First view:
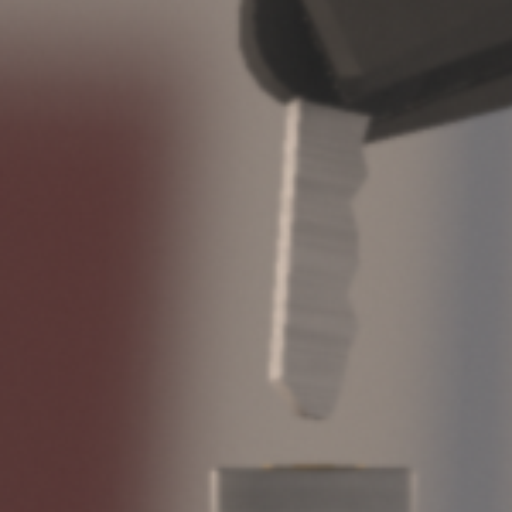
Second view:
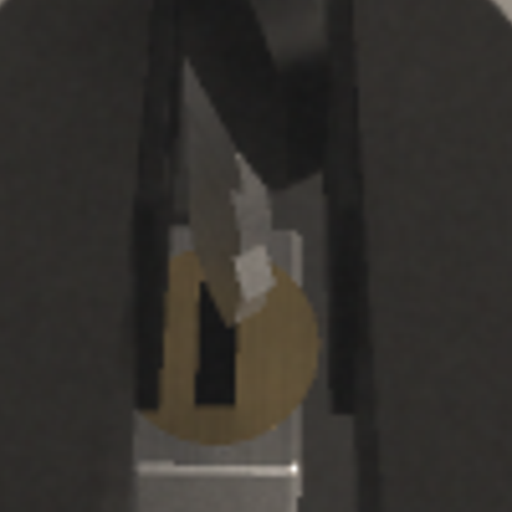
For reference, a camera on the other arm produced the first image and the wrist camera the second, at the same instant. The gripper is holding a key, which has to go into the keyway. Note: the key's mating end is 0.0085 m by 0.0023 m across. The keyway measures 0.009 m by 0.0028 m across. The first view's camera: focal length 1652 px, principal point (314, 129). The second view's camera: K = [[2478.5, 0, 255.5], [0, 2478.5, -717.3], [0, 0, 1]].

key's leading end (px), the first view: (312, 416)
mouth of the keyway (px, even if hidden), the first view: (314, 474)
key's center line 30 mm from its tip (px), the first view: (331, 110)
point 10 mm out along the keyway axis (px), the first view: (314, 365)
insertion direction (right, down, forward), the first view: [0.00, 0.95, -0.31]
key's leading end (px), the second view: (234, 303)
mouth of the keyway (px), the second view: (216, 343)
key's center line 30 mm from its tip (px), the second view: (230, 82)
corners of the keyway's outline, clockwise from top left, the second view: (198, 282), (238, 283), (235, 407), (194, 406)
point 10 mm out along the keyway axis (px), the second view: (216, 270)
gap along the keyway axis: 5.4 mm
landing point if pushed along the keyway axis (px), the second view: (233, 342)
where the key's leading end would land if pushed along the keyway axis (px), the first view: (312, 475)
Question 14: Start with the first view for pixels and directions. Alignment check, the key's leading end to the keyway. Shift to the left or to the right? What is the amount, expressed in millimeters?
right, 0.1 mm
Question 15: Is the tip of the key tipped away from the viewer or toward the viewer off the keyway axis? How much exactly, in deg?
0°
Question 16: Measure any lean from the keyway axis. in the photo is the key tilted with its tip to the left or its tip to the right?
left
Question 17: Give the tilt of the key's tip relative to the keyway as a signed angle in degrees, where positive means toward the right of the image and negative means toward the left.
-3°
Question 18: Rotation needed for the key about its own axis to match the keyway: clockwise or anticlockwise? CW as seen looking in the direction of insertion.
clockwise
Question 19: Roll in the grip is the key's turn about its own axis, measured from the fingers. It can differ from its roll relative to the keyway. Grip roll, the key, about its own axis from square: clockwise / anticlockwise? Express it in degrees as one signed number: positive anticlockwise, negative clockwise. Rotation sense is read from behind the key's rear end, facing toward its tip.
29
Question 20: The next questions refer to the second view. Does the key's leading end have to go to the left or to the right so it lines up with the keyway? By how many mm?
left, 1.2 mm
